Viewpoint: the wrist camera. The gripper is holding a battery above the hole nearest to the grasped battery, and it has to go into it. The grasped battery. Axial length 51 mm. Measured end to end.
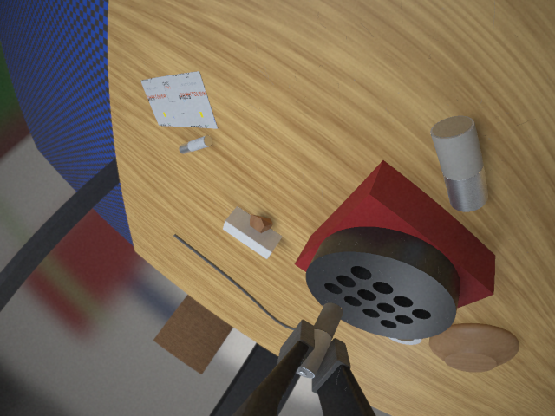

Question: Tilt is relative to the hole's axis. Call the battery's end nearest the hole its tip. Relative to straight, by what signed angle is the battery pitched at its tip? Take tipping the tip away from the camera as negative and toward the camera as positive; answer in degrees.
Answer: -10.8°
